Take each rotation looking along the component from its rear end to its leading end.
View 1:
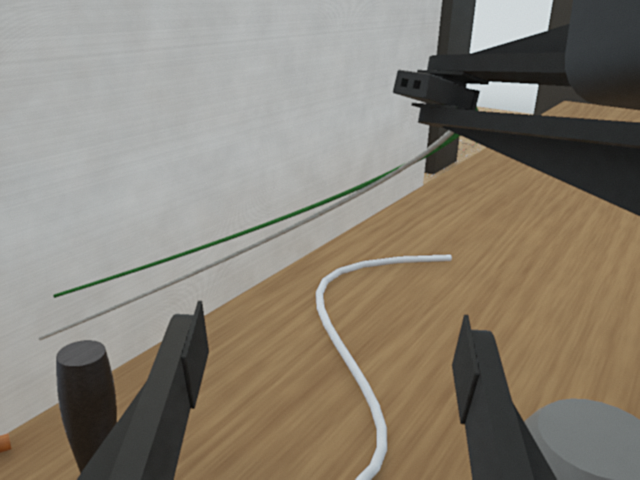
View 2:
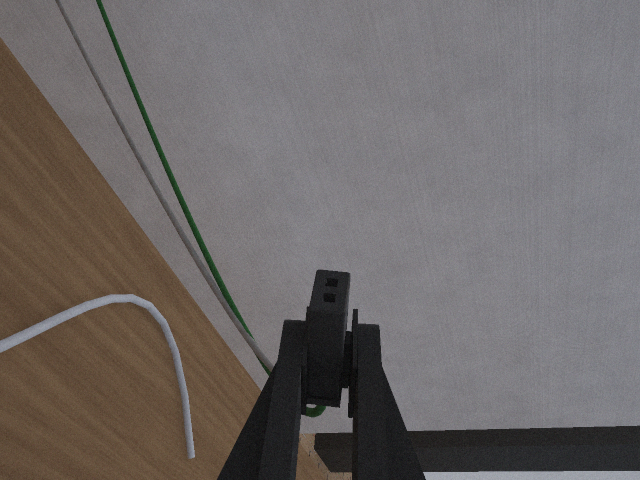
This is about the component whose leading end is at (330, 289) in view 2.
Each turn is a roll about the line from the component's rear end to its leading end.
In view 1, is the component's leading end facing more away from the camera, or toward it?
Toward
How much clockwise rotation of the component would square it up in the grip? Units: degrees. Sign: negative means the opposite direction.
5
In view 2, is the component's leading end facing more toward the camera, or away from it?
Toward
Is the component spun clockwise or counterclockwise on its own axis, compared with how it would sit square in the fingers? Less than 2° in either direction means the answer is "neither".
Counterclockwise
